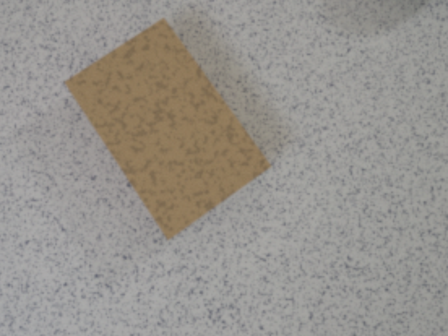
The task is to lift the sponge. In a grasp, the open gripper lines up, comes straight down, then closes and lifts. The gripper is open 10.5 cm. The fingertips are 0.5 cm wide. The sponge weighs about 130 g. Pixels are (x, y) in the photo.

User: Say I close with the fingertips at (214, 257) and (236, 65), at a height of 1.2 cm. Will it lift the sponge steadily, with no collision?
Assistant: No.
